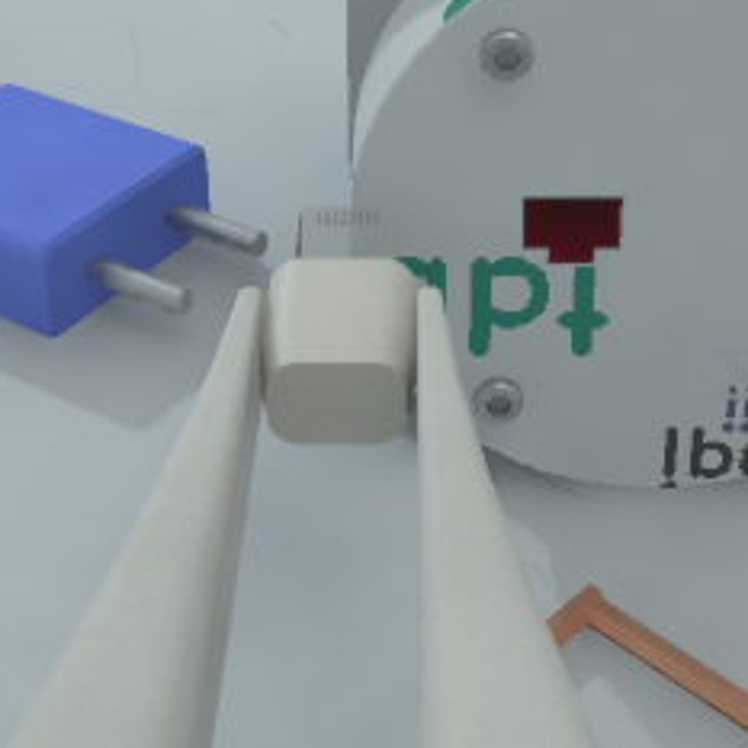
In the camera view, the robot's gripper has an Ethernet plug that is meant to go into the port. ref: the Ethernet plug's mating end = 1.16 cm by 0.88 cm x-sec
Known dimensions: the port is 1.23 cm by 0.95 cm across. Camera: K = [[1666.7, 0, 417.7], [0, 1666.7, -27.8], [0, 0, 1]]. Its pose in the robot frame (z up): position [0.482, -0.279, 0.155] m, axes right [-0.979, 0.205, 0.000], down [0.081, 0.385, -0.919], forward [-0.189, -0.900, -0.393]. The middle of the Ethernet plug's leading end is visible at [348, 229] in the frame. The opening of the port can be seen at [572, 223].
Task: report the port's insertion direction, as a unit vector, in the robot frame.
[-0.21, -0.98, 0.00]
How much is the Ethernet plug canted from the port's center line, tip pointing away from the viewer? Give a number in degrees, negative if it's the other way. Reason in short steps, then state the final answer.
If it were straight, the Ethernet plug would be seen about 32° from end-on
It's seen about 32° from end-on
Its back end leans 32 - 32 = 0°
Answer: 0
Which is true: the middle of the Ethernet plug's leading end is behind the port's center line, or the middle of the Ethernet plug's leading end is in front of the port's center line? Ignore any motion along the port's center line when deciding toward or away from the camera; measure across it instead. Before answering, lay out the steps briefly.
Tip at [348, 229], port at [572, 223]
Gap along the axis ≈ 4.6 mm
Pushed straight in, it lands at [350, 209]
Its miss has a component of 23.0 px toward the viewer
Scale that way ≈ 6.85 px/mm
Offset = 23.0 / 6.85 = 3.4 mm
Answer: in front
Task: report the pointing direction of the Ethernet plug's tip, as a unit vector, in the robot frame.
[-0.21, -0.98, 0.01]
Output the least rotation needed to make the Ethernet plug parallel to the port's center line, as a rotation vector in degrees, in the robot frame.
[0, 0, 0]
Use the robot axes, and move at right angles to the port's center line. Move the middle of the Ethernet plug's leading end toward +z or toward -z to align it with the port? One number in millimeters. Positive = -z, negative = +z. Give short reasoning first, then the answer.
Move to the right ≈ 27.8 mm, along [-0.98, 0.21, 0.05]
Move away from the viewer ≈ 3.4 mm, along [-0.05, 0.01, -1.00]
z: 27.8 × 0.05 + 3.4 × -1.0 = -2.0 mm
Answer: +2.0
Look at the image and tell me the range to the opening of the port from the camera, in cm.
21.3 cm
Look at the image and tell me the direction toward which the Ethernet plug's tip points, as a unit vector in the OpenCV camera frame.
[0.00, -0.40, 0.92]
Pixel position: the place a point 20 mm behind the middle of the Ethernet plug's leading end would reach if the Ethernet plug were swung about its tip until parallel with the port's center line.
[342, 324]
